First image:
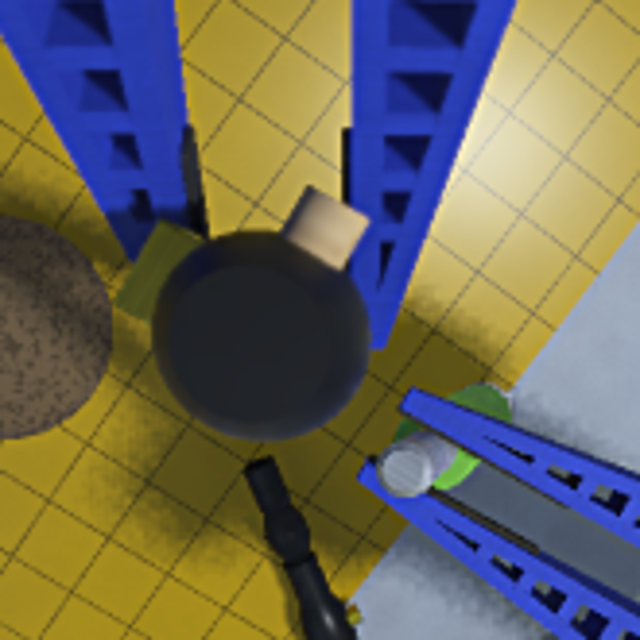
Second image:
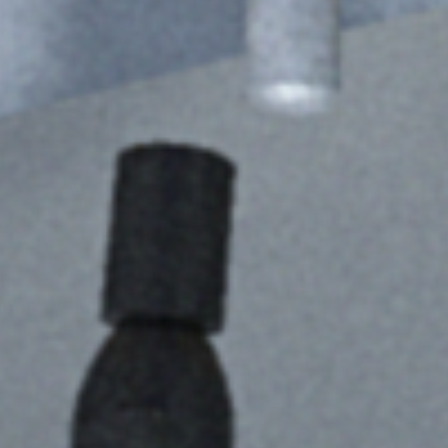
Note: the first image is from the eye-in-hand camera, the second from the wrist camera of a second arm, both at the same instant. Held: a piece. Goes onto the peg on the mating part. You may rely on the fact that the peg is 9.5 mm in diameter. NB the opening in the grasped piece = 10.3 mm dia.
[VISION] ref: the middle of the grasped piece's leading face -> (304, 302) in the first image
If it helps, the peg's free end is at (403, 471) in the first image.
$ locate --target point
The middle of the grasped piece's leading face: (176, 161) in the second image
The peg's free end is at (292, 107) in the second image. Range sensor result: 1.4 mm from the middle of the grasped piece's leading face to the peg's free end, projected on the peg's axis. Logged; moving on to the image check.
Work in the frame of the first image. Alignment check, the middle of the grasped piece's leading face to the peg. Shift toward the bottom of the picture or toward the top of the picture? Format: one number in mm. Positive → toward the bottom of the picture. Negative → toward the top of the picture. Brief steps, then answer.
Leading end at (304, 302), peg at (403, 471)
Gap along the axis ≈ 1.4 mm
Pushed straight on, it lands at (306, 302)
Its miss has a component of 168.2 px toward the top of the picture
Scale that way ≈ 5.96 px/mm
Offset = 168.2 / 5.96 = 28.2 mm
Answer: 28.2
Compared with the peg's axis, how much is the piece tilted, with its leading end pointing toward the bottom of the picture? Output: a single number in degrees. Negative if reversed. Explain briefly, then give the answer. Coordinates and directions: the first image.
Leading end at (304, 302)
50 mm back along its center line: (284, 317)
If it were straight, that would be at (218, 296)
The difference has a component of 22.1 px toward the bottom of the picture
At about 7.69 px/mm, that's 22.1 / 7.69 = 2.9 mm
Its rear end leans asin(2.9 / 50) = 3° that way, so its leading end points toward the top of the picture
Answer: -3
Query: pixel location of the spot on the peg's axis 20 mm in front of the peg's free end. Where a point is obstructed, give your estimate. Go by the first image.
(383, 485)
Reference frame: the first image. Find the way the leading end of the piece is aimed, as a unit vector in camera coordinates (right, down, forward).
[-0.03, -0.17, 0.99]
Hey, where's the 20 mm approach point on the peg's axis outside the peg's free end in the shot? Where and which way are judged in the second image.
(289, 308)
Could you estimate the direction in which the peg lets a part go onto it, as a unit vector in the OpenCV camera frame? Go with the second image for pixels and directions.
[0.00, -0.98, 0.22]
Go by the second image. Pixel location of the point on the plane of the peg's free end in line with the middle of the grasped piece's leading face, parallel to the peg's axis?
(176, 150)
